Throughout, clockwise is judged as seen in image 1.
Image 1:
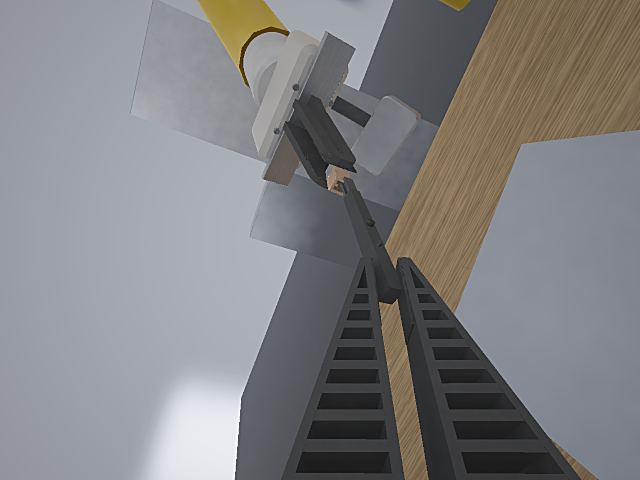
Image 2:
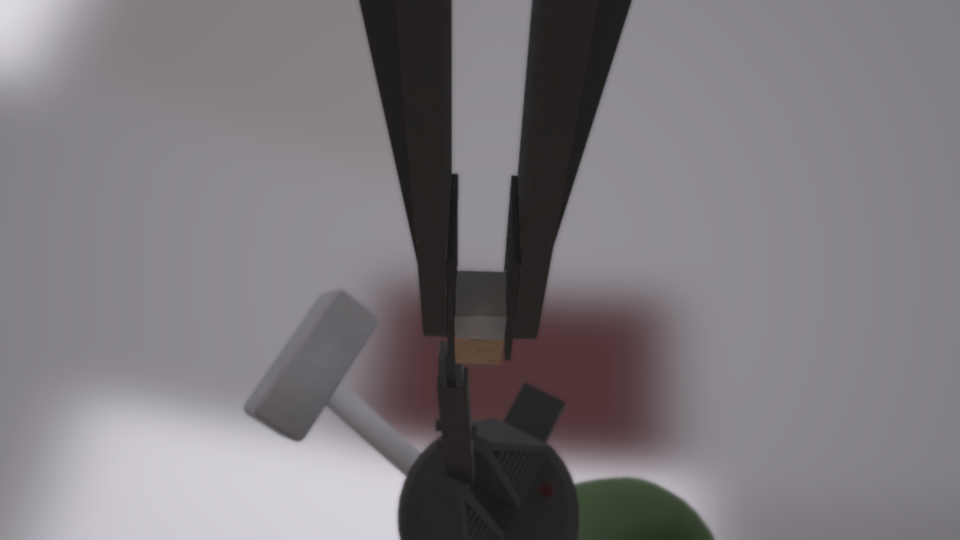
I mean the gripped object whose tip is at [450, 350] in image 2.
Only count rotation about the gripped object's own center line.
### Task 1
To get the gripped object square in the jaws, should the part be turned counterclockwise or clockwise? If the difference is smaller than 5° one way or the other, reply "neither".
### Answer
counterclockwise
